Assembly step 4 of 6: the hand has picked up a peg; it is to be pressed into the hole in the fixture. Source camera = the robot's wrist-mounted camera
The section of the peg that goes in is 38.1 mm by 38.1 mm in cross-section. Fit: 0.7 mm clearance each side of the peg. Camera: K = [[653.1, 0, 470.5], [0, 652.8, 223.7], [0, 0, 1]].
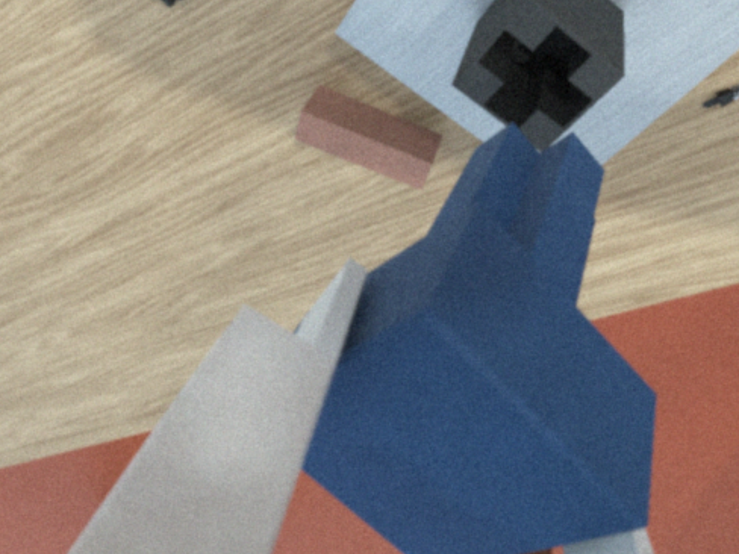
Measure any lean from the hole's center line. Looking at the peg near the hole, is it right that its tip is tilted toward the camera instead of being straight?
No
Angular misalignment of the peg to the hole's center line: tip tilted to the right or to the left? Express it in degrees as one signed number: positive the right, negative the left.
7
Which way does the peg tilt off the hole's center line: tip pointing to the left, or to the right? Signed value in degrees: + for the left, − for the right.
-7
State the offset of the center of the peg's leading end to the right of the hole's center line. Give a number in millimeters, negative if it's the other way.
6.0
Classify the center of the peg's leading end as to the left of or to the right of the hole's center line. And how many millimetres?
6.0 mm right
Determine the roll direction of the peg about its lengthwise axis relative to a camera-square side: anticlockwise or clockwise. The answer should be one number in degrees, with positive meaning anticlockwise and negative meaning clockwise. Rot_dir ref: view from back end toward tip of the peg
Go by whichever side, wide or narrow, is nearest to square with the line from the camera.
-33
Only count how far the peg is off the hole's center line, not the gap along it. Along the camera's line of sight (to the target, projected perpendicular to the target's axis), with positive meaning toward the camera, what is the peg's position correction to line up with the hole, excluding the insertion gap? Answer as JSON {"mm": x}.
{"mm": 4.5}
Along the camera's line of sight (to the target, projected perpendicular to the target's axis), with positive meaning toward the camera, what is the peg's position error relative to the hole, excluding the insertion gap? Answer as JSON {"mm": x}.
{"mm": -4.5}
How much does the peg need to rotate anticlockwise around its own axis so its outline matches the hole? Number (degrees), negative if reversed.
9
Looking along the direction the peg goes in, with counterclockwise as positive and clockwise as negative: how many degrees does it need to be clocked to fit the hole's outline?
9°
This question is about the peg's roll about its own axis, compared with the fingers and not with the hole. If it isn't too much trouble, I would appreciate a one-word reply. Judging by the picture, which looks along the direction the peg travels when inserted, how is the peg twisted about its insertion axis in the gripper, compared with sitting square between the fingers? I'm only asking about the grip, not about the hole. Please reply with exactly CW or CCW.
CW
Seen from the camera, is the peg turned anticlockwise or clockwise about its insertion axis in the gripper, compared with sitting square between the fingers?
Clockwise
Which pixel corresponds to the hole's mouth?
(535, 81)
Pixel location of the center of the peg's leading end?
(536, 182)
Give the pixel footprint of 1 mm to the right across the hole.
2.9
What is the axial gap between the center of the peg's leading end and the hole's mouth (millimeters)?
51.4
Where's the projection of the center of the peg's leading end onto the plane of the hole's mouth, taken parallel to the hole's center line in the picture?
(550, 95)
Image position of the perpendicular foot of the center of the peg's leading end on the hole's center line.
(518, 166)
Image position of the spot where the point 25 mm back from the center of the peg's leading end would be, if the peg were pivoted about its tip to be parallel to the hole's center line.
(528, 238)
